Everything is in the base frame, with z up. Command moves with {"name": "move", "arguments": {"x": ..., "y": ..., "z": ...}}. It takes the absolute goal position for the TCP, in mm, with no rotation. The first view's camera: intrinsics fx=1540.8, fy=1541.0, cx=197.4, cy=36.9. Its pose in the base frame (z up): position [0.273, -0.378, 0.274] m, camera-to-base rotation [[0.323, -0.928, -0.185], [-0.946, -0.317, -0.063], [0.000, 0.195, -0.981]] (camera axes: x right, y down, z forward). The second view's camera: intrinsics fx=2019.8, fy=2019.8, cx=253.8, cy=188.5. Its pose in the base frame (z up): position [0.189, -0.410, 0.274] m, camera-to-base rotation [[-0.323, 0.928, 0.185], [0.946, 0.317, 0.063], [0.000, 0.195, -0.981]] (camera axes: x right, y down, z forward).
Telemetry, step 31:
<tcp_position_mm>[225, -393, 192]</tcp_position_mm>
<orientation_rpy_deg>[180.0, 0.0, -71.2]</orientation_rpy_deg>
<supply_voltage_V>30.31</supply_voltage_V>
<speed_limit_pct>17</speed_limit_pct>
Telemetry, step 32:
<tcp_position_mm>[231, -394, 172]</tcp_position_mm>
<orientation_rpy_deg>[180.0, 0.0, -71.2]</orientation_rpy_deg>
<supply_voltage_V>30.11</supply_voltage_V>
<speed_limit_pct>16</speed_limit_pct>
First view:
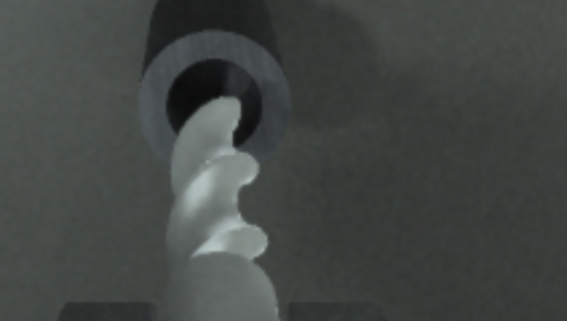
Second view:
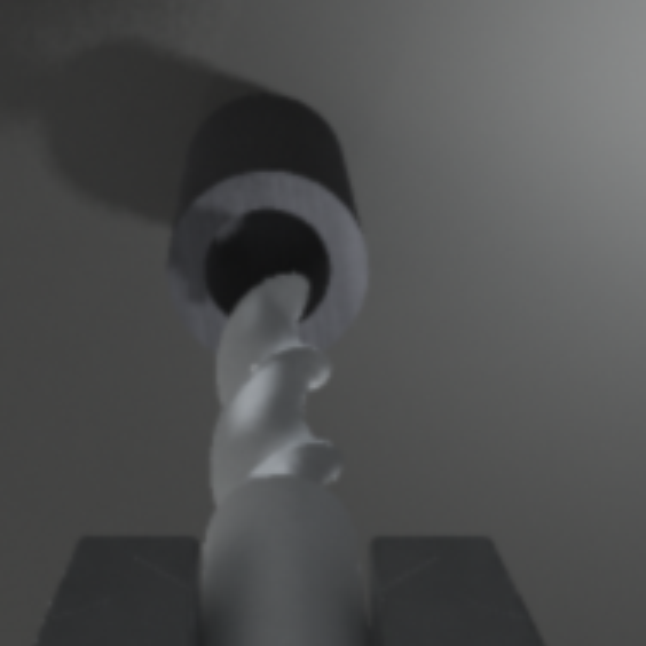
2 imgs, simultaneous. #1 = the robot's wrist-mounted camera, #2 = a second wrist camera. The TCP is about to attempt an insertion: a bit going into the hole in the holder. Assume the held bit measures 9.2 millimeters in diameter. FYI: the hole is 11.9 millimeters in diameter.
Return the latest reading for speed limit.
16%

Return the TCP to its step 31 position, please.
{"name": "move", "arguments": {"x": 225, "y": -393, "z": 192}}

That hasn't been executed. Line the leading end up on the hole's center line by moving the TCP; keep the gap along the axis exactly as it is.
{"name": "move", "arguments": {"x": 230, "y": -395, "z": 172}}
